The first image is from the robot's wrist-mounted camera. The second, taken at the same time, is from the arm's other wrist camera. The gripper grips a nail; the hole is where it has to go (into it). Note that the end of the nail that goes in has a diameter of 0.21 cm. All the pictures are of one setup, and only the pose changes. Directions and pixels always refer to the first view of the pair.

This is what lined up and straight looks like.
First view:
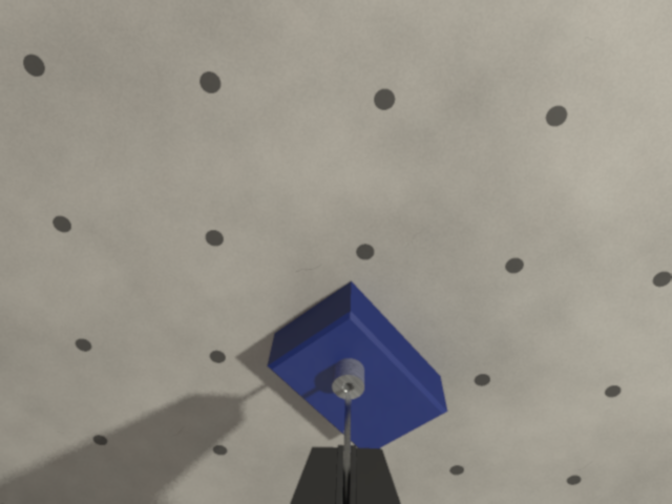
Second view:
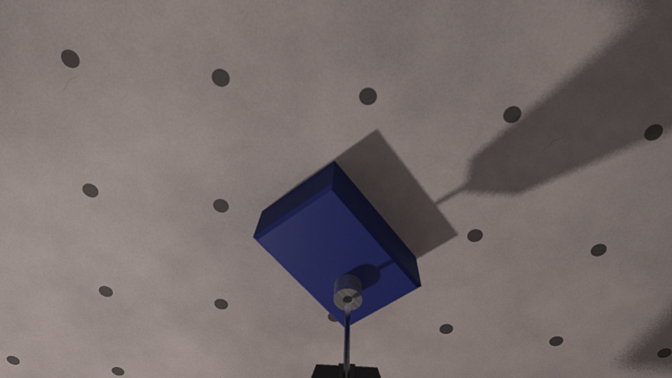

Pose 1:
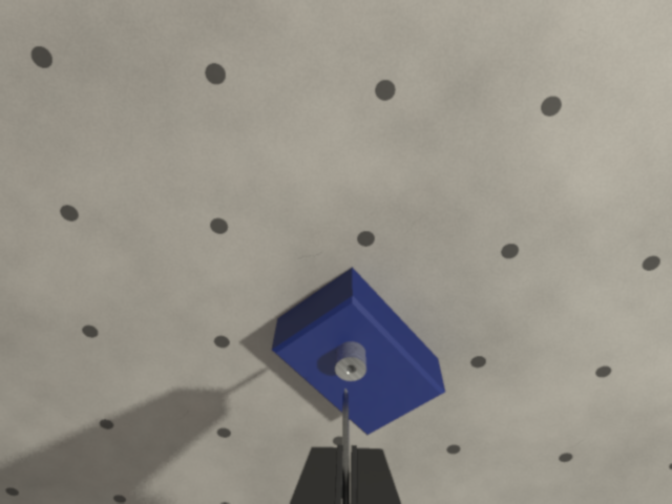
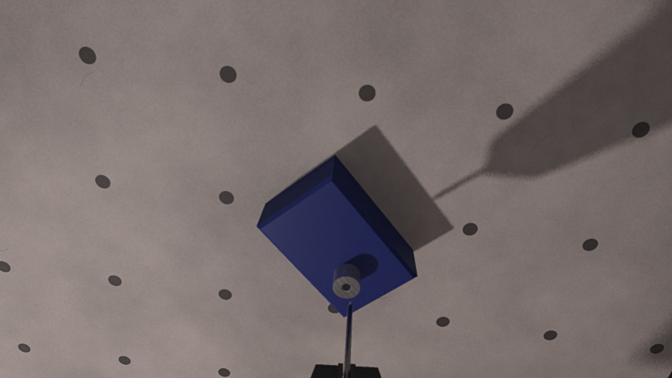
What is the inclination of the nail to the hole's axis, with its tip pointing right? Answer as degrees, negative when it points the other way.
0
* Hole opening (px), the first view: (350, 369)
